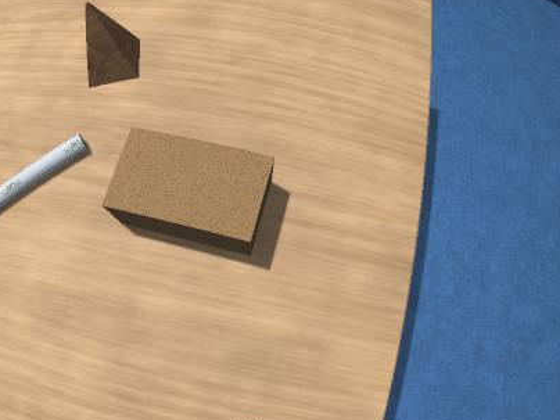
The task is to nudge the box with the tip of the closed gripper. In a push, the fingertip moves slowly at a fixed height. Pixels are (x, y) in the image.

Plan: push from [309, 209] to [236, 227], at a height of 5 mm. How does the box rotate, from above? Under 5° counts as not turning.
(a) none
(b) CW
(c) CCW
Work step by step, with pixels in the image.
In the image, it goes mostly left.
The center of mass is at [191, 191]. Projected to the push's height, it's at [194, 199].
The push's line passes below the center of mass.
Pushing left, below the center of mass, turns it clockwise.
Answer: b
